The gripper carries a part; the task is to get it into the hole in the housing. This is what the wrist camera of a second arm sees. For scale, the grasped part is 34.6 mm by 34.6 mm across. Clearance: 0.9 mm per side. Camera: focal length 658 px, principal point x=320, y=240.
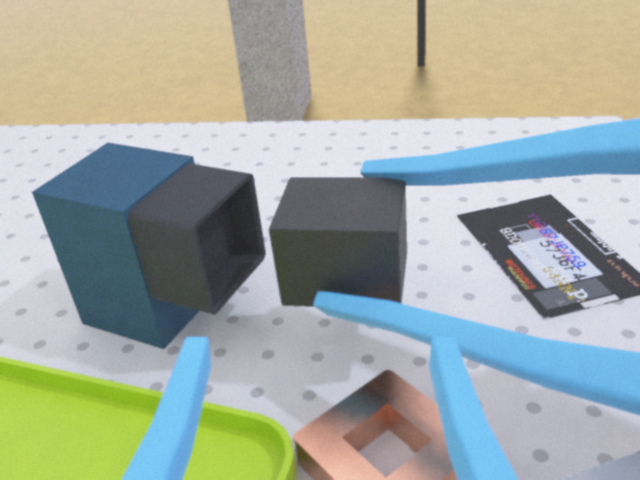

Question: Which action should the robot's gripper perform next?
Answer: Swing the part's tail end 10° down in the image and 12° toward the camera, pivoting on its leading end. Shift the part 5 mm down in the image. Then slide it straight in.
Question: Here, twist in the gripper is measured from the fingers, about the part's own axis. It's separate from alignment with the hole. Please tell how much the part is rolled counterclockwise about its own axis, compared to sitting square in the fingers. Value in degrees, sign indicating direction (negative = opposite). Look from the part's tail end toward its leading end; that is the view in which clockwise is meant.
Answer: -32
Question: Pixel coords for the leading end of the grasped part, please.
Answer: x=284, y=240
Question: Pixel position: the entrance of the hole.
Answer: x=233, y=243
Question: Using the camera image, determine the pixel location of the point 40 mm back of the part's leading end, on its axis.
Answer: x=391, y=242
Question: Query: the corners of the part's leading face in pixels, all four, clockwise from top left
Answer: x=288, y=179, x=298, y=249, x=280, y=302, x=268, y=229
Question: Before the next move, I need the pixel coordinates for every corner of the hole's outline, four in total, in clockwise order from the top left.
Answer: x=197, y=229, x=250, y=180, x=262, y=255, x=215, y=307
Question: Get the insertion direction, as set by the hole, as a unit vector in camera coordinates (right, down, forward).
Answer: [-0.90, -0.18, 0.40]
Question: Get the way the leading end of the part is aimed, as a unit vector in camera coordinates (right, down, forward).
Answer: [-0.98, -0.02, 0.19]
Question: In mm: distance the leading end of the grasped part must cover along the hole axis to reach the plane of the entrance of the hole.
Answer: 21 mm
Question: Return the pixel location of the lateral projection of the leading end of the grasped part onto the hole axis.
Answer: x=281, y=254
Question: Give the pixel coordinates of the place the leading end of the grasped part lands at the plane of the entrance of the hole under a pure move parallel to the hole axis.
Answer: x=236, y=230
